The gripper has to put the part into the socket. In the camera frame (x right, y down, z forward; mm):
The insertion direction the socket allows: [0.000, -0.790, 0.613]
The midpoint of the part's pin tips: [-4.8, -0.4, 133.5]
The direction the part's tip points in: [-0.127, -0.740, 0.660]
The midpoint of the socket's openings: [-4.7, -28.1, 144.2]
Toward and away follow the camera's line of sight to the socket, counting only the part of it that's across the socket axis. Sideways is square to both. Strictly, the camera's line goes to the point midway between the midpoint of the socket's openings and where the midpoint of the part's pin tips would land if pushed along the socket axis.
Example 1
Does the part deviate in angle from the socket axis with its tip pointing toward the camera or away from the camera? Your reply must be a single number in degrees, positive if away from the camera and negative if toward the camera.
+4.3
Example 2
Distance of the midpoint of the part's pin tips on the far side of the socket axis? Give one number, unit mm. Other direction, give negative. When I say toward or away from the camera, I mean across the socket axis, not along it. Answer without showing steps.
+8.5
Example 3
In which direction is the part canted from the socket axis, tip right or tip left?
left
